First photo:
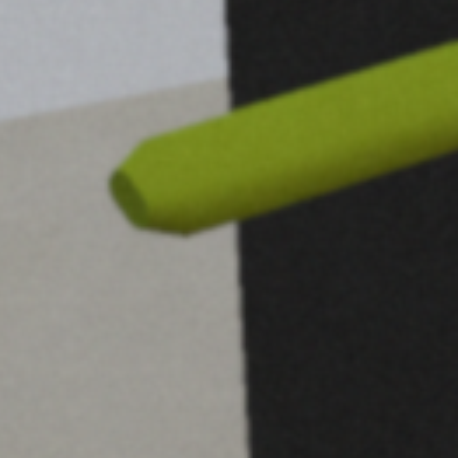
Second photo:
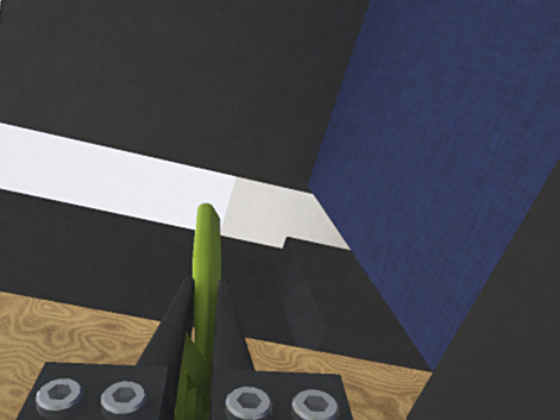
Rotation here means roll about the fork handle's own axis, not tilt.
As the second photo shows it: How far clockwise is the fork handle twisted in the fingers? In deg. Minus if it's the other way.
-30
